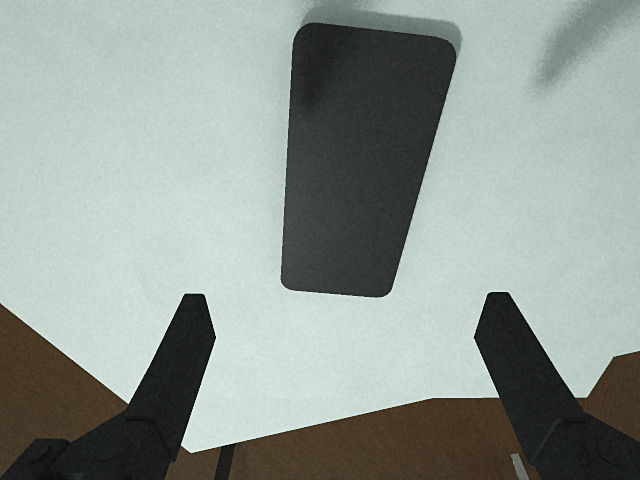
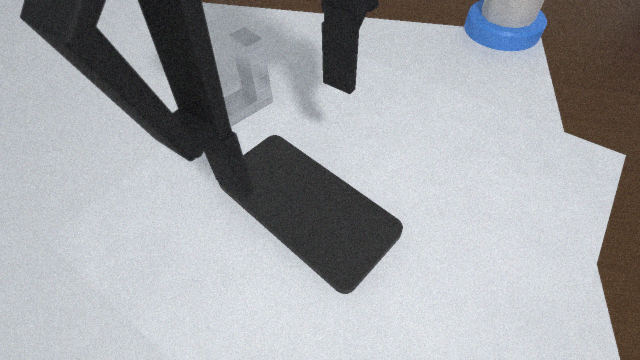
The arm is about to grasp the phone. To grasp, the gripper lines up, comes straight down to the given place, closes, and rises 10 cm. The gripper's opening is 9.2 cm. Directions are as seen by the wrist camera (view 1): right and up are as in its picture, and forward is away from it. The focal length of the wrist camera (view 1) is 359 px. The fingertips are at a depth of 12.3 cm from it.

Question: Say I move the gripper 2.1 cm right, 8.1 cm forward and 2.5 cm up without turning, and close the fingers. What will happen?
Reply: The fingers miss it, and close on air.

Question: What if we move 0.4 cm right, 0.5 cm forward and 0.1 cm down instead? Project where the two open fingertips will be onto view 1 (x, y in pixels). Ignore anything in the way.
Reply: (224, 315) and (483, 315)

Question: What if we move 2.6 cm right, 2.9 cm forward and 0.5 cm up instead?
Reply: (291, 291) and (510, 290)

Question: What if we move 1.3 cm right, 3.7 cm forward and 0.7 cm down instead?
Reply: (264, 314) and (471, 313)

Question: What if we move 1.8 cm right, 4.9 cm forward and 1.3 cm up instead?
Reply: (278, 267) and (470, 266)
